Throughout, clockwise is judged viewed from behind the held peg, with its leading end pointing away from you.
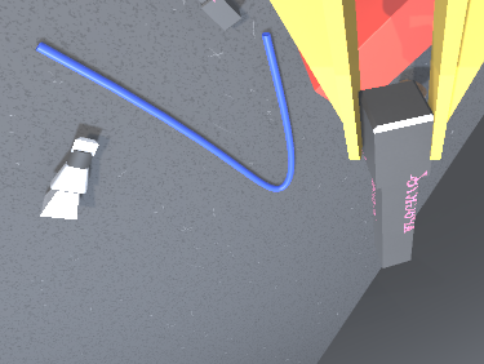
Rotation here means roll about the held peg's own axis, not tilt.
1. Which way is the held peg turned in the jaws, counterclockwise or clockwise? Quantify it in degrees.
Counterclockwise, 18°
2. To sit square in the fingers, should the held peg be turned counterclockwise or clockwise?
Clockwise
